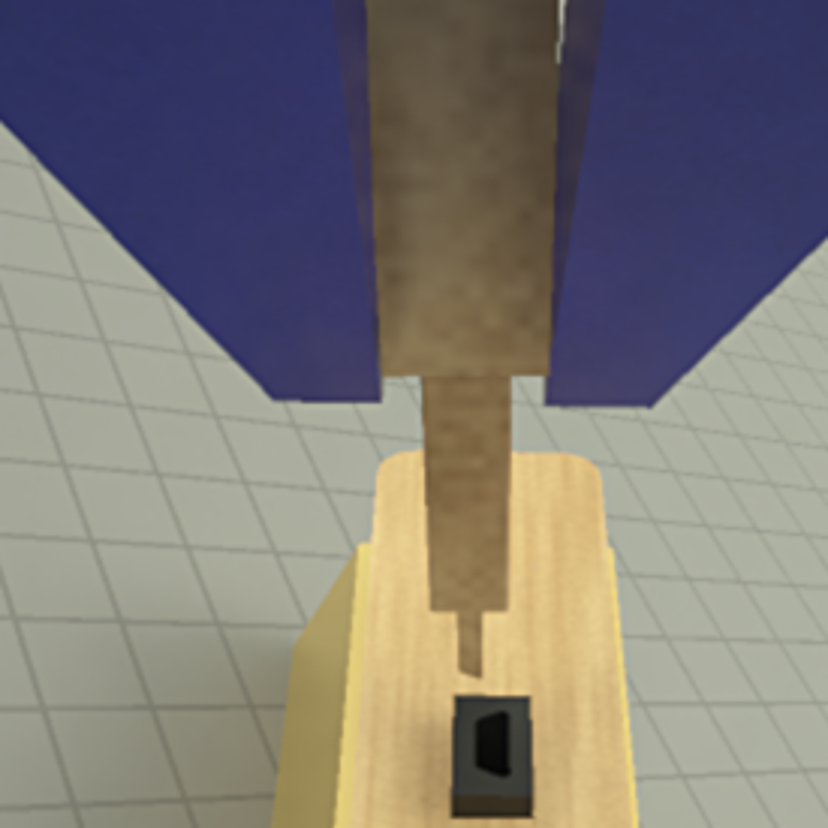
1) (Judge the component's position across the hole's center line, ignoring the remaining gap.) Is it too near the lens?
No

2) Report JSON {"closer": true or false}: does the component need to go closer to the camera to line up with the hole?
{"closer": true}

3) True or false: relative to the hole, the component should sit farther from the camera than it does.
False

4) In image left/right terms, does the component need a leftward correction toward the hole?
No

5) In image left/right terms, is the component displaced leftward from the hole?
Yes
